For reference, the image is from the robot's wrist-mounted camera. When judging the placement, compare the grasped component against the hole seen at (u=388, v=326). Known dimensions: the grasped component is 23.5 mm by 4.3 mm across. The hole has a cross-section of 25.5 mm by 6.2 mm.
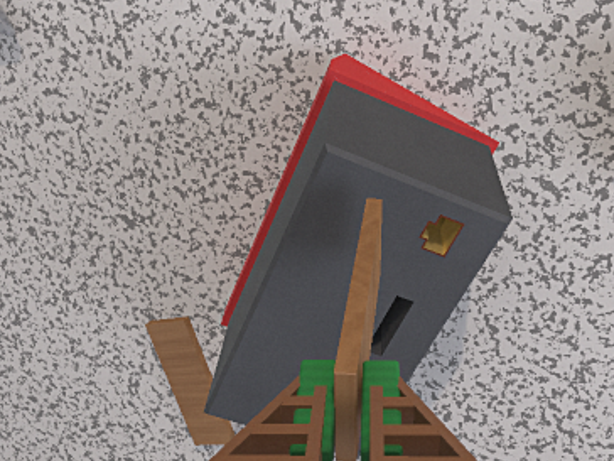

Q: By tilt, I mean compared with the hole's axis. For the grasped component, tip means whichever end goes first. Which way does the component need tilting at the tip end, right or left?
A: Left
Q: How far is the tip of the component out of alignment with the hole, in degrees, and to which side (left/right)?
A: 4.3 degrees, right
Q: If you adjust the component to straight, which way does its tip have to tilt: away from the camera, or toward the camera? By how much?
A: Toward the camera, 2.4 degrees
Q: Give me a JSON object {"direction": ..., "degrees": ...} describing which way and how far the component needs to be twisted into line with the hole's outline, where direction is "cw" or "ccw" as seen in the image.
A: {"direction": "cw", "degrees": 23.3}
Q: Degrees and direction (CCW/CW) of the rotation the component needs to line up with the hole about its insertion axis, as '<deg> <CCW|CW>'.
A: 23.3 CW
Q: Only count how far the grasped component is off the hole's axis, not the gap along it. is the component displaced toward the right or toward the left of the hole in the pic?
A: toward the left
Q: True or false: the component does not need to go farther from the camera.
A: False
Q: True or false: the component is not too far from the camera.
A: True
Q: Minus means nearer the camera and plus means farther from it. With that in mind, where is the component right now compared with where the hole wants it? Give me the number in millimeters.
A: -42 mm
